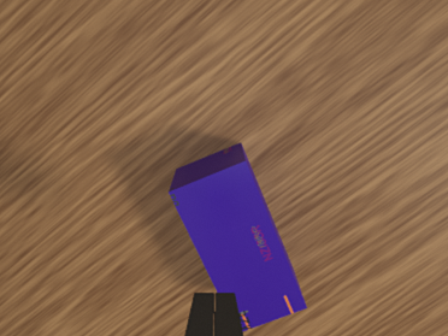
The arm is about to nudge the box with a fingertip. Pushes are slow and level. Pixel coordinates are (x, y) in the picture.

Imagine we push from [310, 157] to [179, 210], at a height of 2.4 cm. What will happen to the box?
It slides, and turns counterclockwise by about 55° (seen from above).
